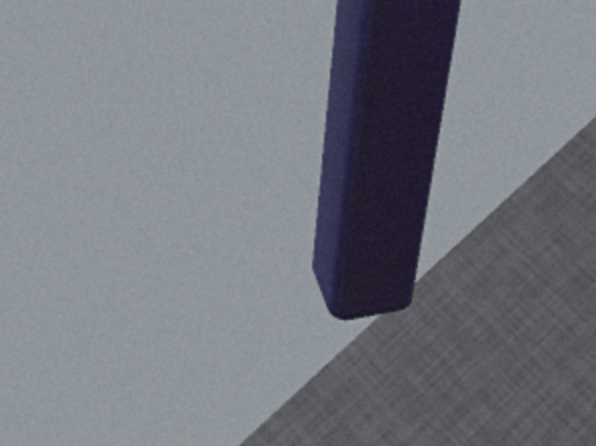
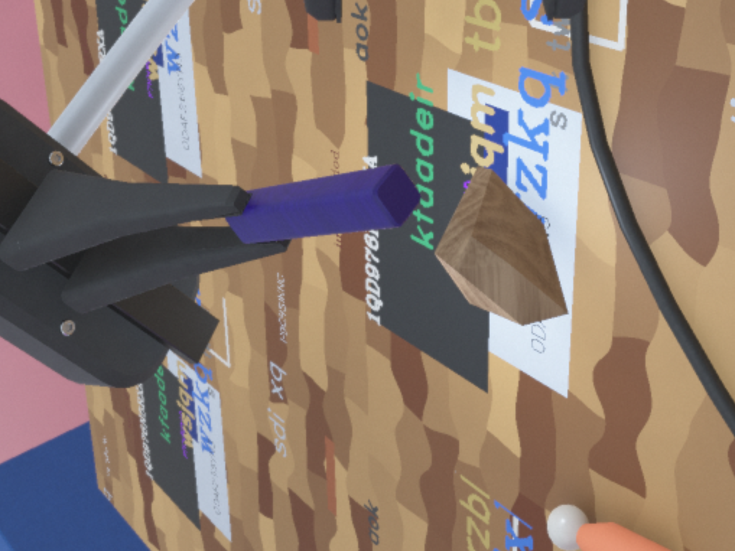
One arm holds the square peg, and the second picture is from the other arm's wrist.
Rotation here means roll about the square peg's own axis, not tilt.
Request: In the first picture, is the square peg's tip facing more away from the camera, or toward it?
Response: Away
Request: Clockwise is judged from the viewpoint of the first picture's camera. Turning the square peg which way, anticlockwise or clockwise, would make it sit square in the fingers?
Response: Clockwise
